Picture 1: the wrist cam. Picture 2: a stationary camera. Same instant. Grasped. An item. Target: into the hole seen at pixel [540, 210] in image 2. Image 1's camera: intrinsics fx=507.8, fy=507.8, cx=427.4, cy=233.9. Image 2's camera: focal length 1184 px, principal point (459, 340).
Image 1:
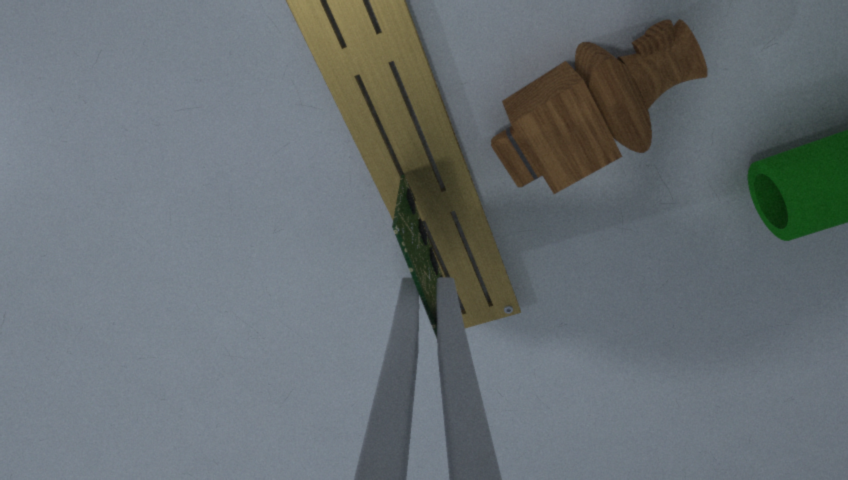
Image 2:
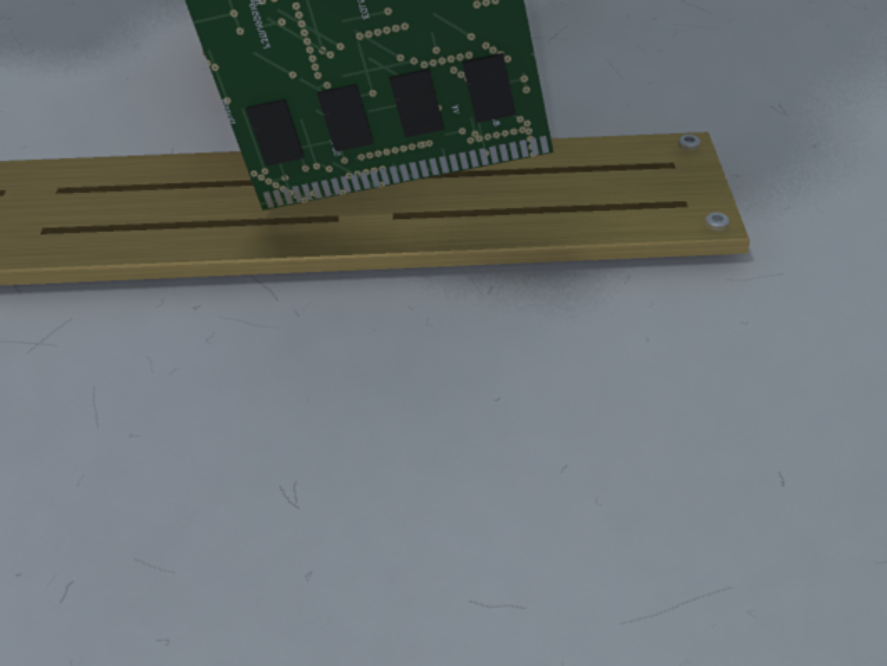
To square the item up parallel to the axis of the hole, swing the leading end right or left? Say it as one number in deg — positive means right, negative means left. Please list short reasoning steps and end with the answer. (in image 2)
Leading end at (406, 180)
30 mm back along its center line: (366, 39)
If it were straight, that would be at (397, 41)
The difference has a component of 32.0 px left
At about 5.46 px/mm, that's 32.0 / 5.46 = 5.9 mm
Its back end leans asin(5.9 / 30) = 11° that way, so its leading end points right
Answer: -11
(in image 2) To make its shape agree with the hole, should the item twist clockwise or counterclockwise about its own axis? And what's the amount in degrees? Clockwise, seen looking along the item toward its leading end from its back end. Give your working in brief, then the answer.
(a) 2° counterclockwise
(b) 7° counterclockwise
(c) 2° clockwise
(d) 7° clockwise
Across its leading end, its midline runs from (267, 208) to (548, 152)
Matched to the hole, that would run from (267, 210) to (548, 150)
So it's rolled about 2° clockwise
Answer: a
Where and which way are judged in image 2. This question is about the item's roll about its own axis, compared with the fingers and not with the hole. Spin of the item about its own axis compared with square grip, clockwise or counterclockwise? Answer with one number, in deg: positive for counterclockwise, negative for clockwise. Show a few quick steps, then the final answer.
Across its leading end, its midline runs from (267, 208) to (548, 152)
Square in the fingers, that would run from (280, 183) to (543, 177)
So it's rolled about 19° counterclockwise
Answer: 19
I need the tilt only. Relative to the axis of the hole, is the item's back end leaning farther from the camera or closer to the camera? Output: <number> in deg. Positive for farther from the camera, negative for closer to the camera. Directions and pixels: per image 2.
5
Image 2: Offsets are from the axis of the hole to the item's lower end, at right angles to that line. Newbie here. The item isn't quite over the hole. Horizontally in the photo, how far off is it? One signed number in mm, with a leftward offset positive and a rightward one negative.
+26.9 mm
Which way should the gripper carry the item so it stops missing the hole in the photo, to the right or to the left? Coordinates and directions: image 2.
It should carry it to the right.
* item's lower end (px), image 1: (425, 235)
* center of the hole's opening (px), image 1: (444, 270)
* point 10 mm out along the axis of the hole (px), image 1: (445, 282)
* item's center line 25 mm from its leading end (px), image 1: (426, 257)
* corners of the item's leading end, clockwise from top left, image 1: (401, 177), (405, 176), (447, 289), (444, 290)
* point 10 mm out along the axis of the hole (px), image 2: (541, 168)
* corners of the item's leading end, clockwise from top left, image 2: (268, 206), (548, 150), (548, 154), (267, 210)
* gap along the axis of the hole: 8.2 mm
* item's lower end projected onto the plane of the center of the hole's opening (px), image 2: (408, 214)
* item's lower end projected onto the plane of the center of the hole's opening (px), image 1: (425, 226)
